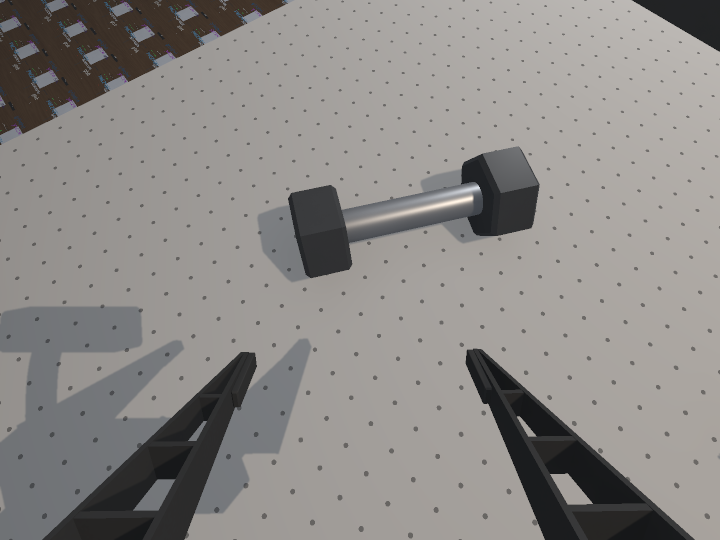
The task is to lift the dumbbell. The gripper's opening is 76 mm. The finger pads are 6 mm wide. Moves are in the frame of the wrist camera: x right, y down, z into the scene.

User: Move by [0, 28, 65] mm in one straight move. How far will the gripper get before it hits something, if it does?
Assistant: All the way

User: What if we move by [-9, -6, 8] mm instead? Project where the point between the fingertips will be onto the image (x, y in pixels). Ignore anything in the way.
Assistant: [338, 336]

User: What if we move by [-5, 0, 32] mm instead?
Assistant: [350, 341]

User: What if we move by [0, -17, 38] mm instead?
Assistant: [360, 302]

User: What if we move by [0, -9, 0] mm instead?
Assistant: [361, 333]

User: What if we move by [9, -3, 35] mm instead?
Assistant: [380, 333]

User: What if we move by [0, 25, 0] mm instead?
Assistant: [361, 425]

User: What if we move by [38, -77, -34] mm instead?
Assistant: [500, 106]

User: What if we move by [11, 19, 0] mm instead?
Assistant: [391, 409]
